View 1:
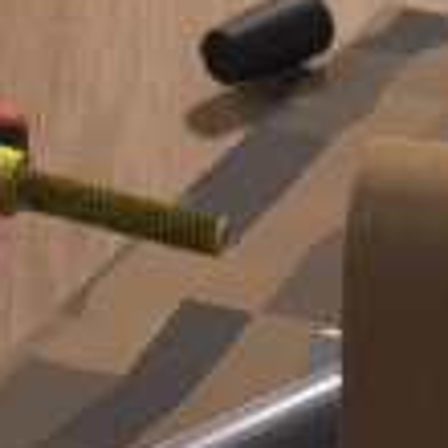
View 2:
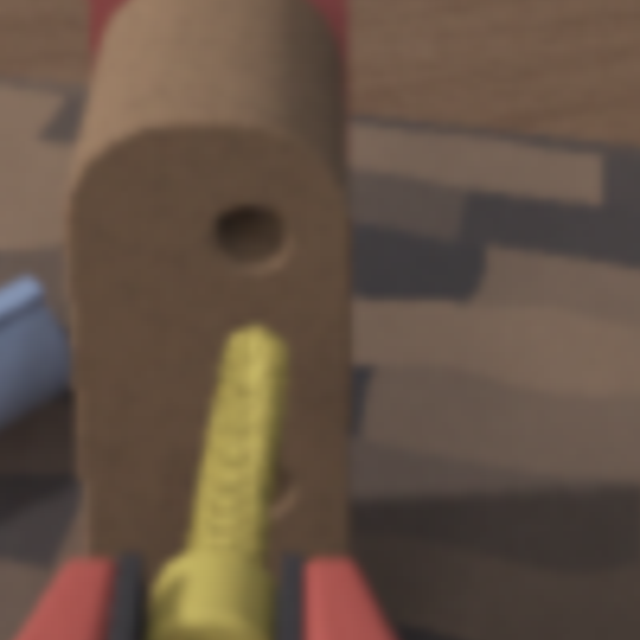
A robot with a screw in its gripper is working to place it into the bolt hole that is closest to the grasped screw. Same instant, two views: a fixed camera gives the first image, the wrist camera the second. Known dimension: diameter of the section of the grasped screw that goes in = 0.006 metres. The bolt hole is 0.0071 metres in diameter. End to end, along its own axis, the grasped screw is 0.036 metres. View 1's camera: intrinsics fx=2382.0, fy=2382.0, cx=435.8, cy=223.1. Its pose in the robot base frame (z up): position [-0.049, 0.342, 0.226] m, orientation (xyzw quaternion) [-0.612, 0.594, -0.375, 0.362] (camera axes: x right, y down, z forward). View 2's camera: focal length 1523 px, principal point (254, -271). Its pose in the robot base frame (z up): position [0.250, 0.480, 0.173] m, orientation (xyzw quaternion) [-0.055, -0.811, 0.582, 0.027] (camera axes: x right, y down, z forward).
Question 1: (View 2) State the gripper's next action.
Tilt the screw's tail end 4 degrees right and 8 degrees to the far side, pivoting on its tip. Shift the screw 1.1 mm left and 1.2 mm to the far side. Then push it straight in.
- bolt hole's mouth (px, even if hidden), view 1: (355, 256)
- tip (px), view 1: (222, 239)
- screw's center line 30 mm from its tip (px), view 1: (15, 185)
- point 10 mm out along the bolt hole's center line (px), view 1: (283, 249)
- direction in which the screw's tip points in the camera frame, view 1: [0.96, 0.25, -0.12]
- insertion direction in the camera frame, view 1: [0.99, 0.10, -0.13]
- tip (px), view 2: (257, 357)
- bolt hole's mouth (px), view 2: (250, 239)
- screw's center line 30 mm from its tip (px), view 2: (217, 611)
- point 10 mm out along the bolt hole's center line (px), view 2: (247, 307)
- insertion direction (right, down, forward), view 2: [0.03, -0.32, 0.95]
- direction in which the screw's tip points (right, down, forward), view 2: [0.09, -0.19, 0.98]
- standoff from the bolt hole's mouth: 18.1 mm
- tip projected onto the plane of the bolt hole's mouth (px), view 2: (261, 229)
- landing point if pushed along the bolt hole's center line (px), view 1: (353, 252)
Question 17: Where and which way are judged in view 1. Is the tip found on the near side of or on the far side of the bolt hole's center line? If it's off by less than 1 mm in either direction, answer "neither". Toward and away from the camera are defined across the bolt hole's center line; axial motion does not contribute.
near side
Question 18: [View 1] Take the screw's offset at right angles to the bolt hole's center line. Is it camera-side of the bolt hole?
Yes.
